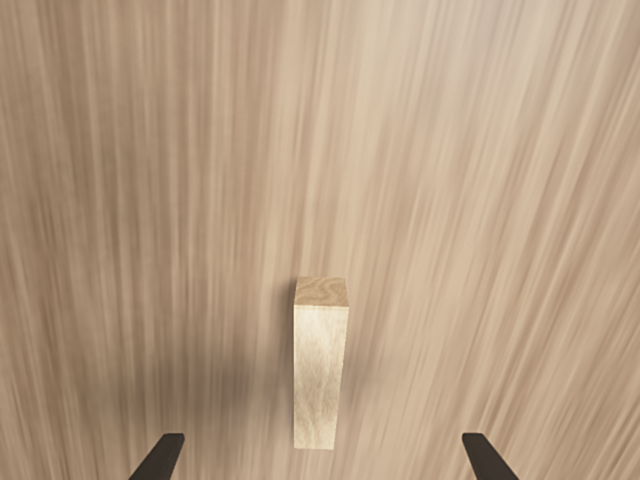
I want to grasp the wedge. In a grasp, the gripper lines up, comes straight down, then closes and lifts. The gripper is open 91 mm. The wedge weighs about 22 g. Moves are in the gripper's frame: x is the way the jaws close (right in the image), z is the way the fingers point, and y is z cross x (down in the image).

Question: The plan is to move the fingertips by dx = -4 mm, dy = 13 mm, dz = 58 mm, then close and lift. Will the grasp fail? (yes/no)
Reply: no

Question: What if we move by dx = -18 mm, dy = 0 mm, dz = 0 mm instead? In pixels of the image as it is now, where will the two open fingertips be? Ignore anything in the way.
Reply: (129, 436) and (405, 436)

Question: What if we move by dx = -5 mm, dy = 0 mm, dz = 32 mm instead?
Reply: (198, 370) and (421, 370)

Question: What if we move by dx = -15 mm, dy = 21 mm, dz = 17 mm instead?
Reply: (169, 439) and (401, 439)

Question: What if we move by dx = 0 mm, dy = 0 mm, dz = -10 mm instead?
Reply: (172, 466) and (473, 465)

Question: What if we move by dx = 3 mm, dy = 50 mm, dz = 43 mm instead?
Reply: (235, 439) and (423, 438)

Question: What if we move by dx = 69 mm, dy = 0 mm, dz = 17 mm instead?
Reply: (385, 397) and (632, 397)
